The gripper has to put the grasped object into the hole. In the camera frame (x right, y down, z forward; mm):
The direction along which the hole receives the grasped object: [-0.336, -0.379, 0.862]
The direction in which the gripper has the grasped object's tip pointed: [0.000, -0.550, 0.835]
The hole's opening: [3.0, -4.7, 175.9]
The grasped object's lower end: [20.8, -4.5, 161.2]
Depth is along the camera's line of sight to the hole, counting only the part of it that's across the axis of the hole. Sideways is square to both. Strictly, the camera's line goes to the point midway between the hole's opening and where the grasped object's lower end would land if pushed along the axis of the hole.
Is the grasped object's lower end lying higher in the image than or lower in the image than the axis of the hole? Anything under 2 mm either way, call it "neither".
higher

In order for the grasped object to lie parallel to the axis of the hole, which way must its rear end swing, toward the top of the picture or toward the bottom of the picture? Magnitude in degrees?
up, 21°

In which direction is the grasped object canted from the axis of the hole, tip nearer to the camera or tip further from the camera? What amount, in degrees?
further, 7°

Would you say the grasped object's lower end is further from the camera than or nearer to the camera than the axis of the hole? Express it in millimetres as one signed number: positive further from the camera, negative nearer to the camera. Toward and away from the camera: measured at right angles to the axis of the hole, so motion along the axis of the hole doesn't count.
+4.6
